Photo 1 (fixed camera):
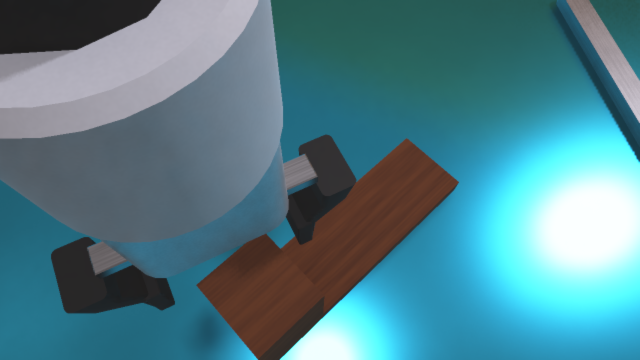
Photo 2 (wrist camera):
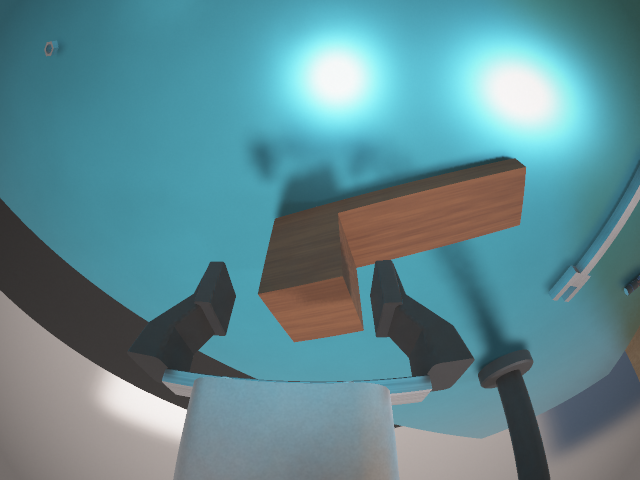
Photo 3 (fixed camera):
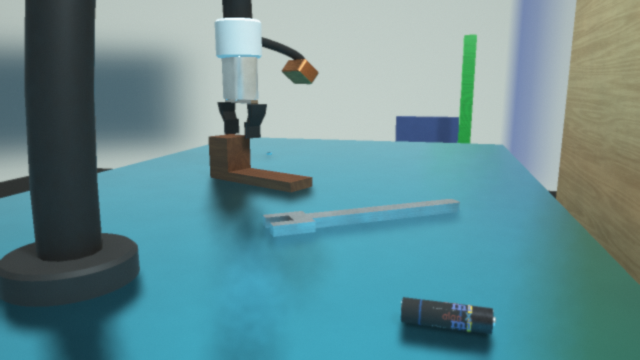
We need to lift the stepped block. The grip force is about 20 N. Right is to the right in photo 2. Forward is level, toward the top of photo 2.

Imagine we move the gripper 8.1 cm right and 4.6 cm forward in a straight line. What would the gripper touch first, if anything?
Nothing
